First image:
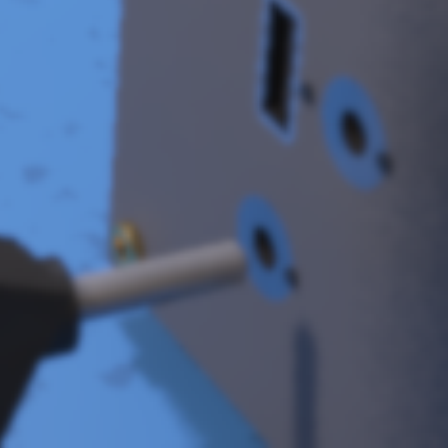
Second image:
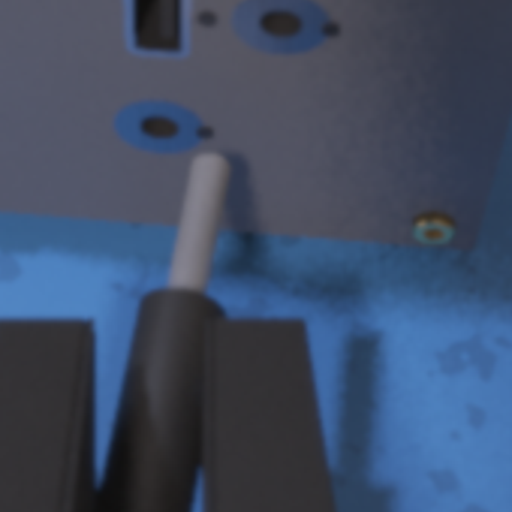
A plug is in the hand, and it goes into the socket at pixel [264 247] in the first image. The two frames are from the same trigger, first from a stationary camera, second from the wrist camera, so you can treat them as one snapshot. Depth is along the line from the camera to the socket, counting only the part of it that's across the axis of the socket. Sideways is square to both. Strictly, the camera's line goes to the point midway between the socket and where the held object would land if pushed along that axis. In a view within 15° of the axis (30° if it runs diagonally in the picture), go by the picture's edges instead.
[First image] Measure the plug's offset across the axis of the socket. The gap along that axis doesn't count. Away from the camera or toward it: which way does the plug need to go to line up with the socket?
away
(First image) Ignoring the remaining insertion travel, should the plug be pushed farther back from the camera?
Yes.
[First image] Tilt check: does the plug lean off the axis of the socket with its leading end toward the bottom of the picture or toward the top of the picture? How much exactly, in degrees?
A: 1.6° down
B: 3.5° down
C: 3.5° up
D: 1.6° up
B
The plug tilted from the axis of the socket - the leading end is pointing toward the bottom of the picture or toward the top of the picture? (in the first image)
Down
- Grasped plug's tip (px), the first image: (241, 262)
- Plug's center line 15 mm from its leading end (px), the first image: (92, 297)
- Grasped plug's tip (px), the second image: (212, 161)
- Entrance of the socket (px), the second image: (159, 127)
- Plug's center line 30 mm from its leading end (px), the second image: (160, 424)
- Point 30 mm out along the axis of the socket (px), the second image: (122, 378)
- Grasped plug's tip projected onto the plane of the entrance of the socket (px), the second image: (218, 107)
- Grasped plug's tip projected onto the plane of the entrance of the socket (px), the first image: (304, 242)
